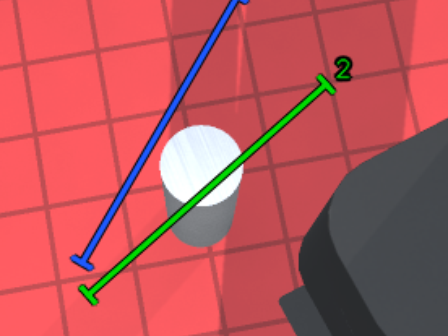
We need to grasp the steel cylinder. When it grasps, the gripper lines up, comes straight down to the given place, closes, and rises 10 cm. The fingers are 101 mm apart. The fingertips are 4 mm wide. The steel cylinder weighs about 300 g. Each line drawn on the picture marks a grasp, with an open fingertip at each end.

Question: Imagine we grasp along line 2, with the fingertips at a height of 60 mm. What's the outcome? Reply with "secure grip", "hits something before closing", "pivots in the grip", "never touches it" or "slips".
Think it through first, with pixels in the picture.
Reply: Open fingertips: (88, 295) and (326, 84)
Way in: clear.
The fingers overlap it by 24 mm from their tips.
Width at the pads: 23 mm
Once gripped, the pads press on it head-on.
Weight: about 300 g
Center of mass: (200, 193), 3 mm horizontally from the middle of where it's gripped
The pads can hold that.
Answer: secure grip
